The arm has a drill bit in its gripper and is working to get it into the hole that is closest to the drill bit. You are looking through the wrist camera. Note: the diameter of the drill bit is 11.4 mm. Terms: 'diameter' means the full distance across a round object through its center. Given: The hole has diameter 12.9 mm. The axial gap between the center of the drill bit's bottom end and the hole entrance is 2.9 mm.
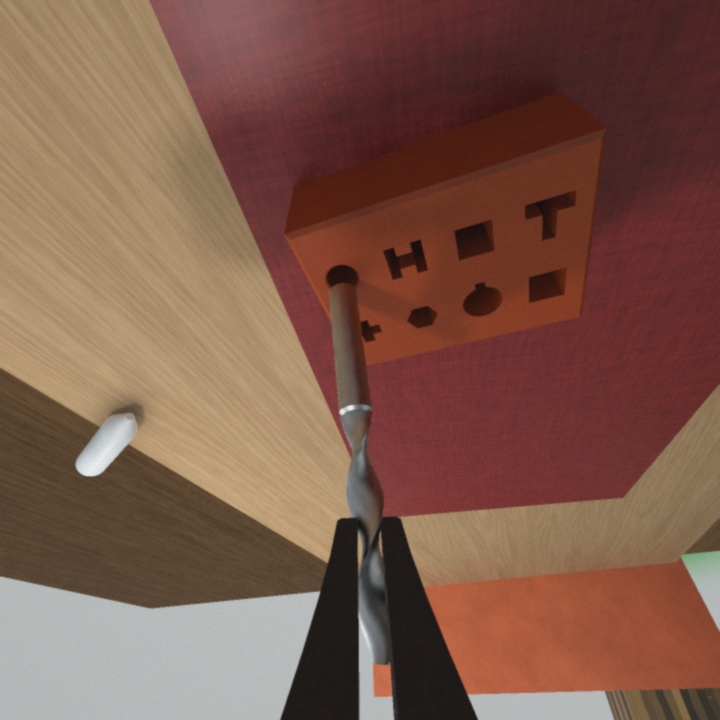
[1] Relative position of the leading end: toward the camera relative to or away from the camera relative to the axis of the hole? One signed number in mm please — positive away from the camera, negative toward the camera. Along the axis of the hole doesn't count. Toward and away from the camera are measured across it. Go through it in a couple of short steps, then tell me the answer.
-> Leading end at (342, 290), hole at (342, 279)
Gap along the axis ≈ 2.9 mm
Pushed straight in, it lands at (342, 286)
Its miss has a component of 7.0 px away from the camera
Scale that way ≈ 1.94 px/mm
Offset = 7.0 / 1.94 = 3.6 mm
Answer: 3.6
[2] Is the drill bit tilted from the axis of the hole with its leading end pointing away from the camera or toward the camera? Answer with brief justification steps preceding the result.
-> If it were straight, the drill bit would be seen about 39° from end-on
It's seen about 49° from end-on
Its rear end leans 49 - 39 = 10° away from the camera, so its leading end points toward the camera
Answer: toward
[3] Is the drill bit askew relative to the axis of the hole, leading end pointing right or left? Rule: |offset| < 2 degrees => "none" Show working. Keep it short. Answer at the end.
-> Leading end at (342, 290)
50 mm back along its center line: (354, 399)
If it were straight, that would be at (340, 386)
The difference has a component of 14.2 px right
At about 2.93 px/mm, that's 14.2 / 2.93 = 4.8 mm
Its rear end leans asin(4.8 / 50) = 6° that way, so its leading end points left
Answer: left
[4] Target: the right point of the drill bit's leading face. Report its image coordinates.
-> (353, 289)
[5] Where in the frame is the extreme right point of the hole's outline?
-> (358, 279)
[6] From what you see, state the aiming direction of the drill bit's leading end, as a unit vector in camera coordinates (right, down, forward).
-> [-0.11, -0.86, 0.50]
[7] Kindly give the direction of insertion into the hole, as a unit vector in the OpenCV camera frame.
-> [-0.02, -0.75, 0.66]
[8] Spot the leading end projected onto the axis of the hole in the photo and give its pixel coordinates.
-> (342, 283)
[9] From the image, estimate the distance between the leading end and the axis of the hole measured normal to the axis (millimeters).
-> 3.6 mm
